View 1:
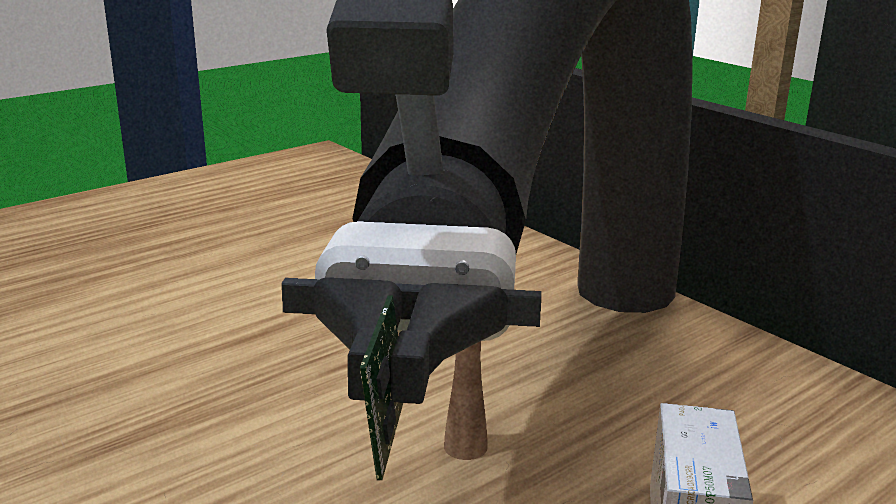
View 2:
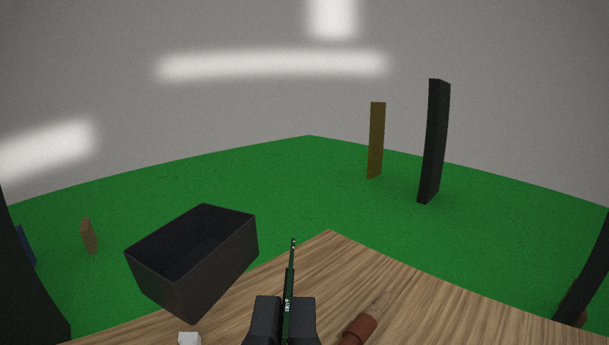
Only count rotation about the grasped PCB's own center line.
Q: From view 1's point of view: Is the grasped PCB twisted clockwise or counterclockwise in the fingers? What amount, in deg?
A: 7 degrees counterclockwise

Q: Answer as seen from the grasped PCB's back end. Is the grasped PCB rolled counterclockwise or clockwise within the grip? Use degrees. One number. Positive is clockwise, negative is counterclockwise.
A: 7

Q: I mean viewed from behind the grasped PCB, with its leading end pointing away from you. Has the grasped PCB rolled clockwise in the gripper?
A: yes

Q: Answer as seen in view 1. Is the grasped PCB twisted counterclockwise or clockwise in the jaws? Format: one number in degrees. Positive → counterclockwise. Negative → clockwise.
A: 7
